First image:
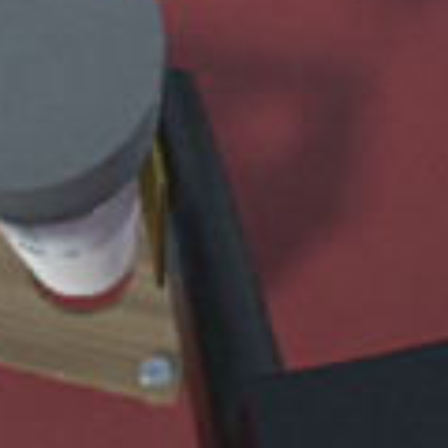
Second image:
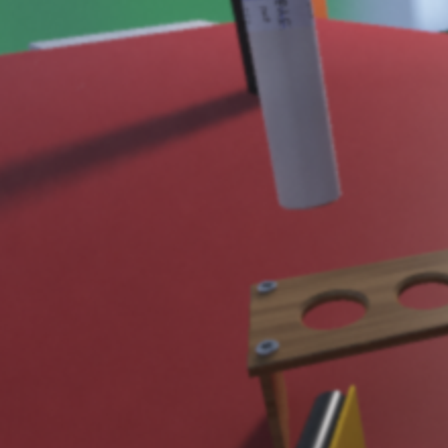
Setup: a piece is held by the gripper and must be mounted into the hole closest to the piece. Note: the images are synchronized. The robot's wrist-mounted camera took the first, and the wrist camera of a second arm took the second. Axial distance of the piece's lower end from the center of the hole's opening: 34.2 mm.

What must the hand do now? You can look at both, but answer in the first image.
Swing the piece's top 7 degrees toward the top of the picture, pivoting on its tip. Shift the piece 5.5 mm toward the top of the picture. Then slide it straight in.
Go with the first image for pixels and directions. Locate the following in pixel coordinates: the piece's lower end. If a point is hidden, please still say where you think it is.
x=81, y=245
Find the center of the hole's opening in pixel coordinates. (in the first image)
x=84, y=263
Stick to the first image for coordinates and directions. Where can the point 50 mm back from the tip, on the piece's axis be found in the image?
x=61, y=186
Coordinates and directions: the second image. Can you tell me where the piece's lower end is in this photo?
x=310, y=201
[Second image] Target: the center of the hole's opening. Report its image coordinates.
x=333, y=308
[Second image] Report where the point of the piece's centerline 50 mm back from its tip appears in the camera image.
x=281, y=26
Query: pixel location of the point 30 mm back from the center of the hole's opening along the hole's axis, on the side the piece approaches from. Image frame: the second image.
x=320, y=220
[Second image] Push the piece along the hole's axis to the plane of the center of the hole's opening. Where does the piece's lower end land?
x=326, y=300
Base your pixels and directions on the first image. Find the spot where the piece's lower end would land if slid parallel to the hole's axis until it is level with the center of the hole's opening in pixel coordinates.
x=85, y=288
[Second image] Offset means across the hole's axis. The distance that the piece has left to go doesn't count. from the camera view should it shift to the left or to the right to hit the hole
to the right
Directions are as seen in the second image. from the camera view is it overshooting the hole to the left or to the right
to the left
